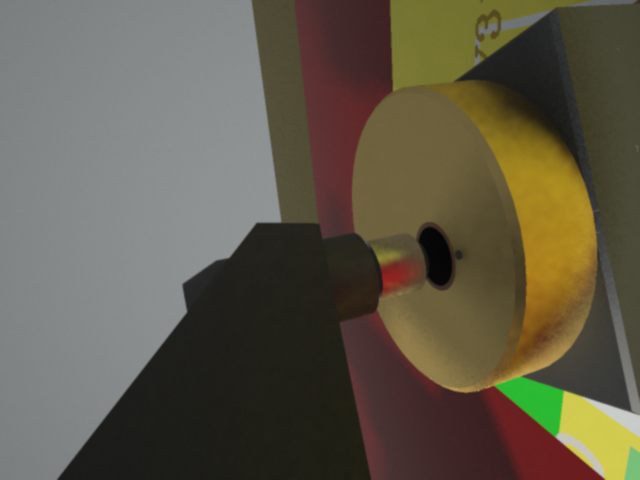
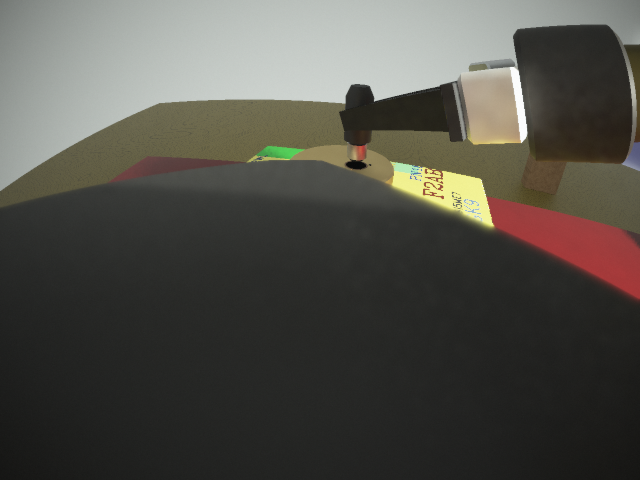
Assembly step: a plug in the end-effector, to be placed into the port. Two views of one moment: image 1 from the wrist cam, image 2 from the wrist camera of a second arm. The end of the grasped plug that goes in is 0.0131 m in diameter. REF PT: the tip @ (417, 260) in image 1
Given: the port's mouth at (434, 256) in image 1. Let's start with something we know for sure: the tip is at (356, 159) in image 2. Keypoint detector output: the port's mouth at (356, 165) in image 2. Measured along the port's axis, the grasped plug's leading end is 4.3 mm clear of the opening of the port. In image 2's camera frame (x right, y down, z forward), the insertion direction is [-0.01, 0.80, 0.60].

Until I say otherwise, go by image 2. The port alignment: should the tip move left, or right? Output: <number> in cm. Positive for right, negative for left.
0.00
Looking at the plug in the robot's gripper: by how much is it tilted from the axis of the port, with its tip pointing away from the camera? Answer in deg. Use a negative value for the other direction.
0
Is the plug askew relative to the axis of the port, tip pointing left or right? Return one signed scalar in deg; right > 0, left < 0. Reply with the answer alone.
0
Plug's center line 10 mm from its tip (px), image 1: (377, 269)
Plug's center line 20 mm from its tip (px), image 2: (358, 130)
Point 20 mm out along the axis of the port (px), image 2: (357, 137)
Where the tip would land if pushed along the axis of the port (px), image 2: (356, 165)
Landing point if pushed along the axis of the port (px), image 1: (434, 256)
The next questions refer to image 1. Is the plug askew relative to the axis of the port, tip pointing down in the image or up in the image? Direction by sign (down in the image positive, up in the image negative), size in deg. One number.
0
